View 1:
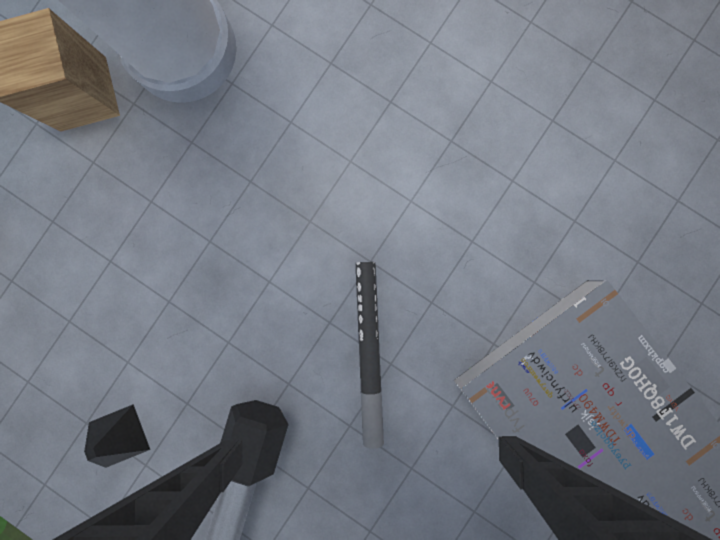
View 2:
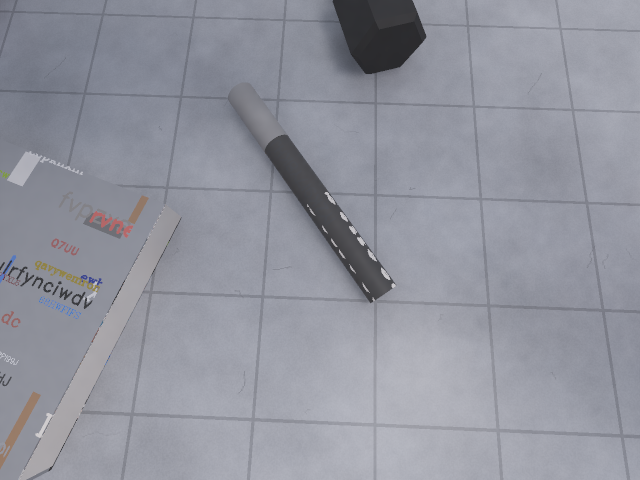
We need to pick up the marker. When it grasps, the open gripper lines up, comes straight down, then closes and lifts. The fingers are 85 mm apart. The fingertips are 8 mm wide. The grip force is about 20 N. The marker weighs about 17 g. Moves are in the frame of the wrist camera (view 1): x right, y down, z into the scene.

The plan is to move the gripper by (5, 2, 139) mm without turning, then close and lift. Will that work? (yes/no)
no
